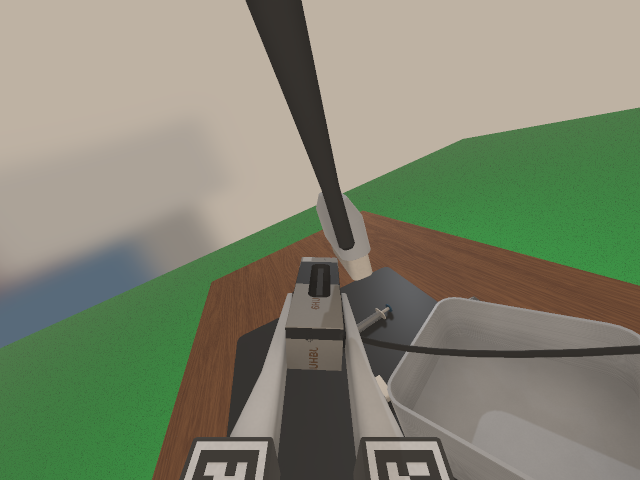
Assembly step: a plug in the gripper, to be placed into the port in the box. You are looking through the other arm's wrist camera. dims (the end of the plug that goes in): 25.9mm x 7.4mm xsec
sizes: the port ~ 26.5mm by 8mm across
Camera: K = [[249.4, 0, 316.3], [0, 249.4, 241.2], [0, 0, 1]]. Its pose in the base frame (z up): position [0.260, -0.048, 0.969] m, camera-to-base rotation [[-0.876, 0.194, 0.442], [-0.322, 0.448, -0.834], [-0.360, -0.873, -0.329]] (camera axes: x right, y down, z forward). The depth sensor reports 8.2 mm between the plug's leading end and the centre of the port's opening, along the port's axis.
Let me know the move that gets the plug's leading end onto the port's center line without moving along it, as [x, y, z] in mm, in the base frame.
[10.5, 2.8, 4.3]
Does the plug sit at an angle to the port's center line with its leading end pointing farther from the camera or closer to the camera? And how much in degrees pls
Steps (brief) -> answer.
Leading end at [351, 261]
10 mm back along its center line: [344, 238]
If it were straight, that would be at [352, 236]
The difference has a component of 1.2 px closer to the camera
At about 0.92 px/mm, that's 1.2 / 0.92 = 1.3 mm
Its rear end leans asin(1.3 / 10) = 7° that way, so its leading end points farther from the camera
Answer: farther, 7°
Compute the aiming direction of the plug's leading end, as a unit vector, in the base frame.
[0.10, -0.08, -0.99]
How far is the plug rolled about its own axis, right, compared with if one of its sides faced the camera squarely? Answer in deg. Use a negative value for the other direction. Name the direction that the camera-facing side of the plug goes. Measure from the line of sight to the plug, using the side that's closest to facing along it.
12
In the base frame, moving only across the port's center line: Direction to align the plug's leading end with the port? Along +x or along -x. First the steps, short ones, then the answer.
Move right ≈ -11.6 mm, along [-0.90, -0.24, -0.37]
Move farther from the camera ≈ -0.1 mm, along [0.27, -0.96, -0.03]
x: -11.6 × -0.9 + -0.1 × 0.27 = 10.4 mm
Answer: +x
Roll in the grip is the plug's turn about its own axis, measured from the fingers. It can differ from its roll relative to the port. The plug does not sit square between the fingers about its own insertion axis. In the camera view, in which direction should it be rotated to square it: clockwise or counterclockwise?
Clockwise
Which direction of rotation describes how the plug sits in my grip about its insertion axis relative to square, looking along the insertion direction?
Counterclockwise
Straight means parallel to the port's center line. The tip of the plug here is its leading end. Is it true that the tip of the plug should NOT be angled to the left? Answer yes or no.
no
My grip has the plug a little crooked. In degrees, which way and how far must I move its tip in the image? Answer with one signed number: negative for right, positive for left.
17°
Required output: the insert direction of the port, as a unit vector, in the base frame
[0.34, 0.13, -0.93]
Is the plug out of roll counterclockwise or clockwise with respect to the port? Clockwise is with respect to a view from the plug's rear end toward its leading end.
counterclockwise
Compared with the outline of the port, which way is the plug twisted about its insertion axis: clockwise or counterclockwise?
It's twisted counterclockwise.
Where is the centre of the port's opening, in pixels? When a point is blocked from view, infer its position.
[320, 278]
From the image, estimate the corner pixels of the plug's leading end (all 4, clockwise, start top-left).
[332, 250], [348, 244], [374, 274], [354, 282]
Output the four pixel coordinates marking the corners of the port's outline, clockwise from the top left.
[312, 263], [330, 264], [330, 297], [307, 297]
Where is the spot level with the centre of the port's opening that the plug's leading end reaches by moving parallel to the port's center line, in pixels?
[349, 280]
